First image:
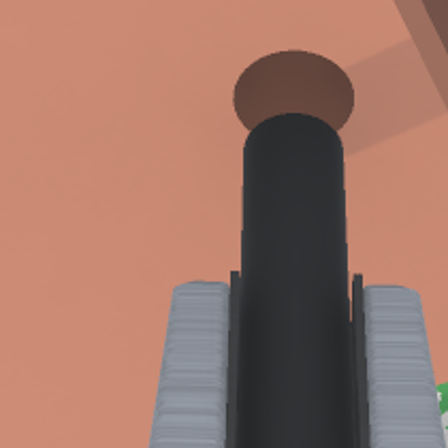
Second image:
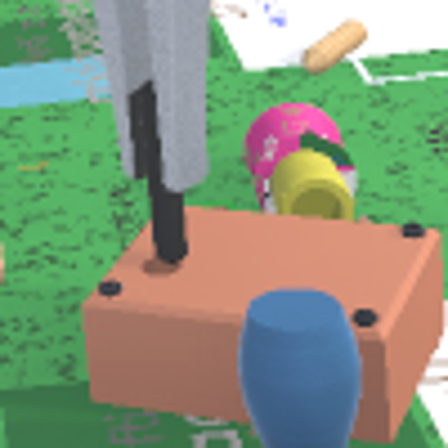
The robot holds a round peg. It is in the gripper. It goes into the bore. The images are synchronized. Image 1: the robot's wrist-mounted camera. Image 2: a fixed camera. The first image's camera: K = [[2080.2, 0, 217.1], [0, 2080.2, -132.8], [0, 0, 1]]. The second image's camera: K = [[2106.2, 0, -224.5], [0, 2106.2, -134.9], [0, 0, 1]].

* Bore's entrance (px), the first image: (293, 98)
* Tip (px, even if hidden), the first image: (293, 141)
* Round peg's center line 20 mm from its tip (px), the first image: (294, 314)
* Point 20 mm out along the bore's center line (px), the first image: (295, 268)
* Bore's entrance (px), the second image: (160, 266)
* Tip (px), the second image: (171, 258)
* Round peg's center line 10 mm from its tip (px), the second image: (168, 221)
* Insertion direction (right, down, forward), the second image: [0.13, 0.96, 0.24]
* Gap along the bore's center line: 0.6 mm
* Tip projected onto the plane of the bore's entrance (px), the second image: (171, 260)
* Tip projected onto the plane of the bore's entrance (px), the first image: (293, 136)

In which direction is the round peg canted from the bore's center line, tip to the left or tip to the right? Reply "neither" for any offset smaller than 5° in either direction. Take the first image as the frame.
neither

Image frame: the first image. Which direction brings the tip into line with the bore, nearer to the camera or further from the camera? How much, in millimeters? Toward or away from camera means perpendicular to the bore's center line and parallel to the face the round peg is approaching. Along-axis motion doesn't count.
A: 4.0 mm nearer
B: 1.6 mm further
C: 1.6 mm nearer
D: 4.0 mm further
A

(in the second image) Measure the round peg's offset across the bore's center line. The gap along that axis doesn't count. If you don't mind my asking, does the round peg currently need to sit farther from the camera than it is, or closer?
closer

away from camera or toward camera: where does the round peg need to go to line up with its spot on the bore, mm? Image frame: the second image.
toward camera, 2.8 mm
